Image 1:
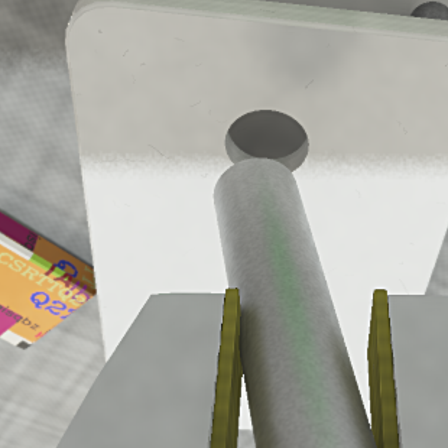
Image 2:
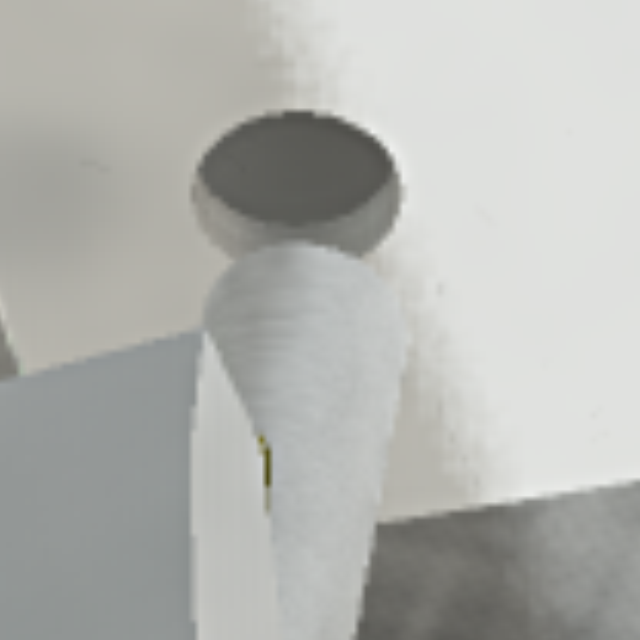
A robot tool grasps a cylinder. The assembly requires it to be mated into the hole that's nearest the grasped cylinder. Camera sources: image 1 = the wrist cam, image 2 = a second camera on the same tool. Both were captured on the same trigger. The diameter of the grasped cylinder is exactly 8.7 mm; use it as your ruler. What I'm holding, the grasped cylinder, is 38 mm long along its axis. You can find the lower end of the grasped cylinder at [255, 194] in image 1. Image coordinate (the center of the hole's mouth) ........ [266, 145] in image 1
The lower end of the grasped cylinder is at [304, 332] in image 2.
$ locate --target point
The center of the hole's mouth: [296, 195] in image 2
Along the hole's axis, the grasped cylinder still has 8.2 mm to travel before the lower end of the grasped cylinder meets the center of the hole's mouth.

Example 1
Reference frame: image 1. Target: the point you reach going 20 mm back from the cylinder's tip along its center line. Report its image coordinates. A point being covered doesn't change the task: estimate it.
[288, 331]

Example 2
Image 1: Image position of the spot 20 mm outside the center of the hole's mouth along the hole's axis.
[258, 279]

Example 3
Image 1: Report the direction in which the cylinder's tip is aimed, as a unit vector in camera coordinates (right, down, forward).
[-0.17, -0.69, 0.70]

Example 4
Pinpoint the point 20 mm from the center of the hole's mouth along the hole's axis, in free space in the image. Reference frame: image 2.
[304, 518]

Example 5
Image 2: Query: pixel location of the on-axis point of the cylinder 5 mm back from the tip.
[289, 398]

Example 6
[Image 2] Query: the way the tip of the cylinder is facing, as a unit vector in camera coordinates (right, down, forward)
[0.15, -0.49, 0.86]

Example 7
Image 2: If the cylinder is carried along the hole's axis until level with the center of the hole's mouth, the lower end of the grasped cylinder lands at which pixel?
[301, 209]

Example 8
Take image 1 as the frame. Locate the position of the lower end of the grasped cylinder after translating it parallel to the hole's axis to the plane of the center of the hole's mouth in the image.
[259, 144]

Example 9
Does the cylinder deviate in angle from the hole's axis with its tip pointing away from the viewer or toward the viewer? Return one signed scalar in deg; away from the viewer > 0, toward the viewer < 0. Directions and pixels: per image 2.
+9

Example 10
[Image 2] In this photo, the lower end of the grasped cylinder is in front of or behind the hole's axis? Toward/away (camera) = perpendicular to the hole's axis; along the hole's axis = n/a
Behind

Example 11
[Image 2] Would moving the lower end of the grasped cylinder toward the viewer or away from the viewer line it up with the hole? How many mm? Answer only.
1 mm toward

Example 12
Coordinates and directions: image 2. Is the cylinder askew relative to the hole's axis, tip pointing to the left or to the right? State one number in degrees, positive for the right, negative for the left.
+8

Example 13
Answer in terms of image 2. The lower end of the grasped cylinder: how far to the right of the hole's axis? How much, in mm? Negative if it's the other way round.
0

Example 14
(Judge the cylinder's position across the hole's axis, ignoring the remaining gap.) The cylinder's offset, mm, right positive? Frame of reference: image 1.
-1 mm

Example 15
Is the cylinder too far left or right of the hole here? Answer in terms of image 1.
left

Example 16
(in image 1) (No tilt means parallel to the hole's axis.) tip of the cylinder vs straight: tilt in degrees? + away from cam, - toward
+6°

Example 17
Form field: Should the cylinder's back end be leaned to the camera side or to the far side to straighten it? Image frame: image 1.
The back end should be leaned 6° to the far side.
